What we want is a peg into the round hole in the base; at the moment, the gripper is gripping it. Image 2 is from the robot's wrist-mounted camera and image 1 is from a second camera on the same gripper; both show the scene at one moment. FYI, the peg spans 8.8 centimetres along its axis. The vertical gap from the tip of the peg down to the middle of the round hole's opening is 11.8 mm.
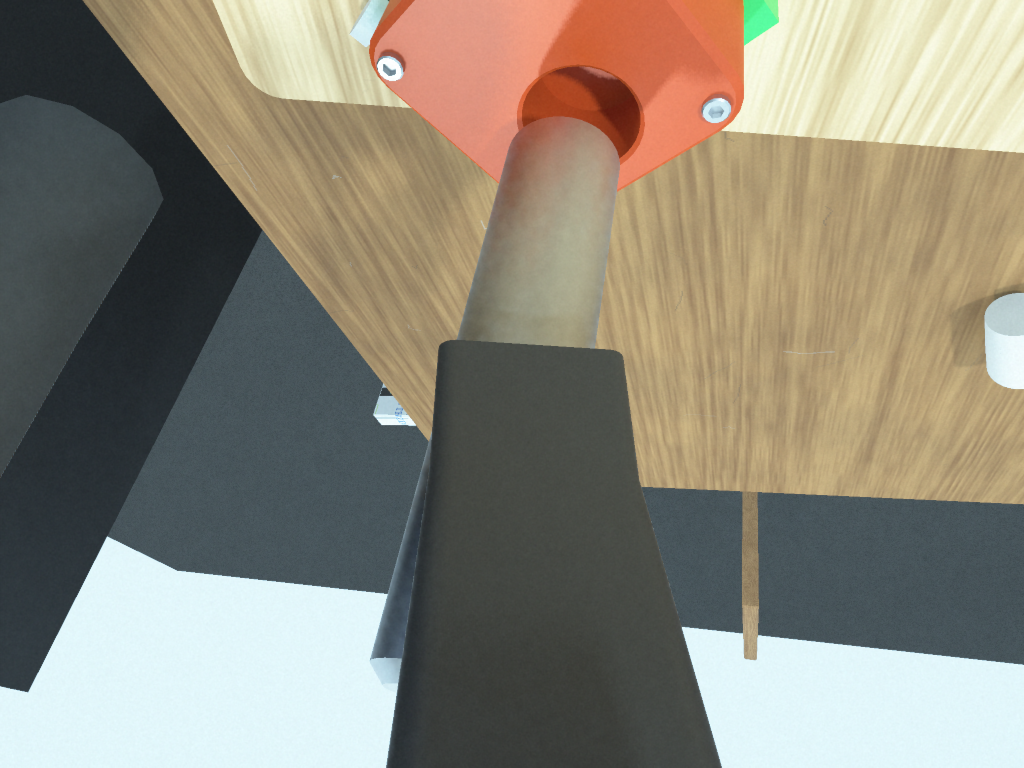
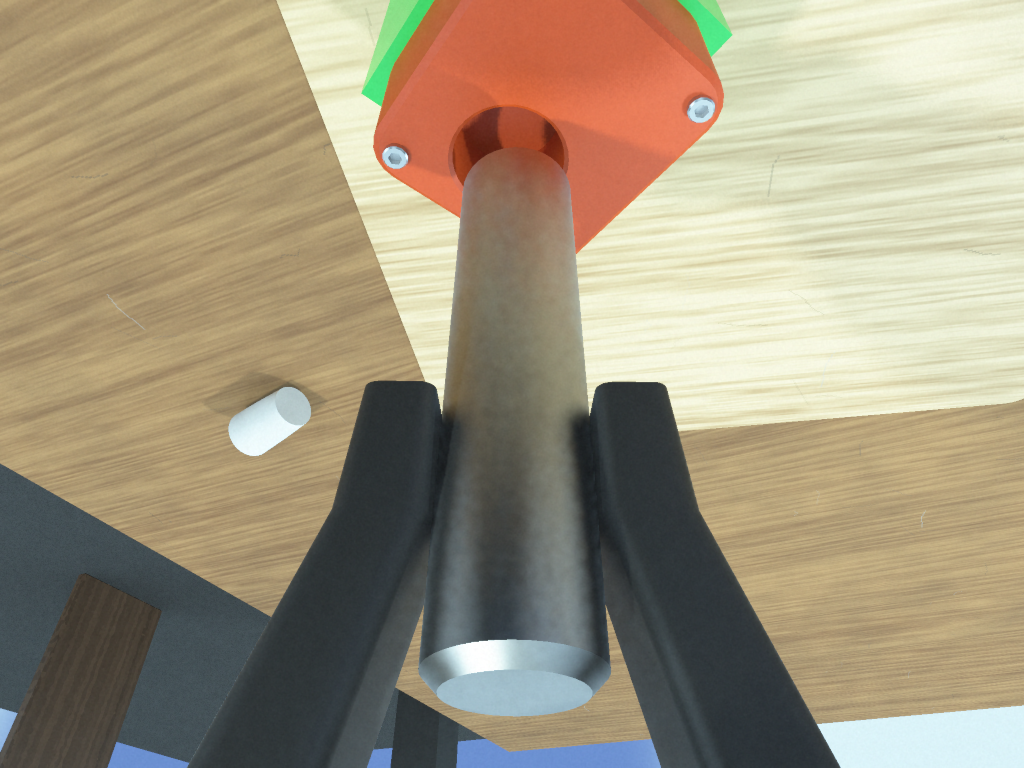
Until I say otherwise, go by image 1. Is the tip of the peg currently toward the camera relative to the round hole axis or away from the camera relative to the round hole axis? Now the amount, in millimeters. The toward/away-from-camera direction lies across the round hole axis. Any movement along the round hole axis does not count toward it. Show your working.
Image 1: leading end at (564, 157), round hole at (579, 124)
Image 2: leading end at (516, 190), round hole at (508, 162)
Let g be the gap along the axis, d the offset away from image 1's camera, and s the offset to the right in image 1
s ≈ -1.5 mm
In image 1 it looks 5.8 mm out along the axis: 0.61 g + 0.79 d + 0.01 s = 5.8
In image 2 it looks 1.6 mm across the axis (right is positive): -1.0 d + 0.04 s = 1.6
Solving: g = 11.7 mm, d = -1.7 mm
So: toward, 1.7 mm
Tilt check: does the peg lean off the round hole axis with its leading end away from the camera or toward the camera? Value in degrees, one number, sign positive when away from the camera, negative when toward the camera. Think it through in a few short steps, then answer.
If it were straight, the peg would be seen about 40° from end-on
It's seen about 40° from end-on
Its rear end leans 40 - 40 = 0°
So: 0
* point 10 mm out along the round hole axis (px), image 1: (572, 160)
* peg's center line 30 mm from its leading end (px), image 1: (537, 289)
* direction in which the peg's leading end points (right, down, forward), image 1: [0.18, -0.84, 0.52]
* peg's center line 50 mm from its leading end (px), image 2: (515, 401)
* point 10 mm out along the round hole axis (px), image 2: (507, 191)
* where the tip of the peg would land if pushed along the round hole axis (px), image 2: (516, 155)
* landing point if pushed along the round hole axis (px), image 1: (573, 115)
